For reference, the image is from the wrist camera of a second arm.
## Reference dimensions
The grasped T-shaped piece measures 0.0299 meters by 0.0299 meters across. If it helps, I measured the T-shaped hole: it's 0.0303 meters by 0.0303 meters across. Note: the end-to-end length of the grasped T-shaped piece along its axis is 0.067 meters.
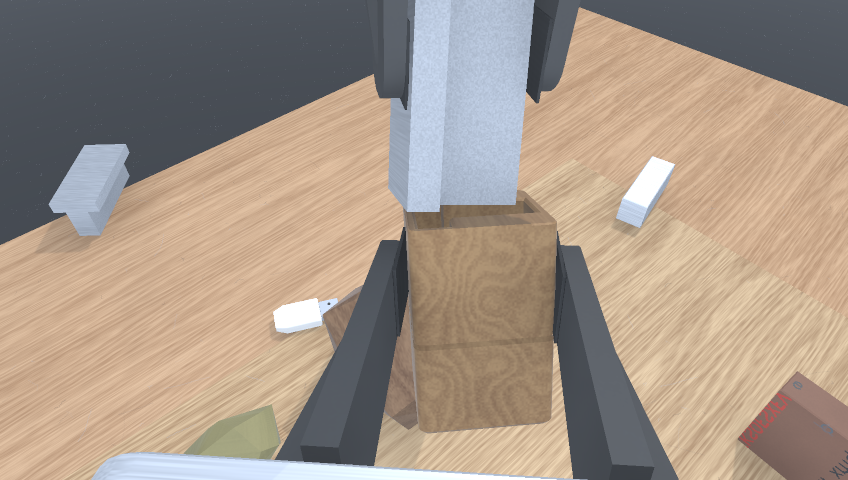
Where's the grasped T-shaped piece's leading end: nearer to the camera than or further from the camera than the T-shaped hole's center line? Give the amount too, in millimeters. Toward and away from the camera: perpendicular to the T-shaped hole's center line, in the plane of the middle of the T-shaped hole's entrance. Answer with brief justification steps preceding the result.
Tip at (452, 199), T-shaped hole at (472, 208)
Gap along the axis ≈ 1.7 mm
Pushed straight in, it lands at (452, 205)
Its miss has a component of 3.1 px further from the camera
Scale that way ≈ 0.96 px/mm
Offset = 3.1 / 0.96 = 3.2 mm
=> Further, 3.2 mm

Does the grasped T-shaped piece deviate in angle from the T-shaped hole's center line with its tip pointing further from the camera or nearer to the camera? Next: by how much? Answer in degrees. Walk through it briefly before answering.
If it were straight, the grasped T-shaped piece would be seen about 76° from end-on
It's seen about 79° from end-on
Its tail end leans 79 - 76 = 3° further from the camera, so its tip points nearer to the camera
=> Nearer, 3°

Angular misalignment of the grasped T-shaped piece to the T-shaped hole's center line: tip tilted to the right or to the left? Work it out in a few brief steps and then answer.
Tip at (452, 199)
30 mm back along its center line: (459, 81)
If it were straight, that would be at (449, 81)
The difference has a component of 10.7 px to the right
At about 4.02 px/mm, that's 10.7 / 4.02 = 2.7 mm
Its tail end leans asin(2.7 / 30) = 5° that way, so its tip points to the left
=> Left

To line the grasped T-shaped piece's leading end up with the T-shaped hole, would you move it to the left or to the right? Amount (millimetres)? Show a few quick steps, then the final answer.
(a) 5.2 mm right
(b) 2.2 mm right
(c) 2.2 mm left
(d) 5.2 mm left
Tip at (452, 199), T-shaped hole at (472, 208)
Gap along the axis ≈ 1.7 mm
Pushed straight in, it lands at (452, 205)
Its miss has a component of 19.9 px to the left
Scale that way ≈ 3.81 px/mm
Offset = 19.9 / 3.81 = 5.2 mm
=> a

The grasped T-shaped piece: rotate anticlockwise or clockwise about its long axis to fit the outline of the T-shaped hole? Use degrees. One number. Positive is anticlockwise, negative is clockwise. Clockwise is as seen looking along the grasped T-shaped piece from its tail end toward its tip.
-8

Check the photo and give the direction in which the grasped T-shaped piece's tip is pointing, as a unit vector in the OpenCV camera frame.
[-0.05, 0.96, 0.28]

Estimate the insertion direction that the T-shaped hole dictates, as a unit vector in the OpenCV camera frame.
[0.04, 0.95, 0.32]
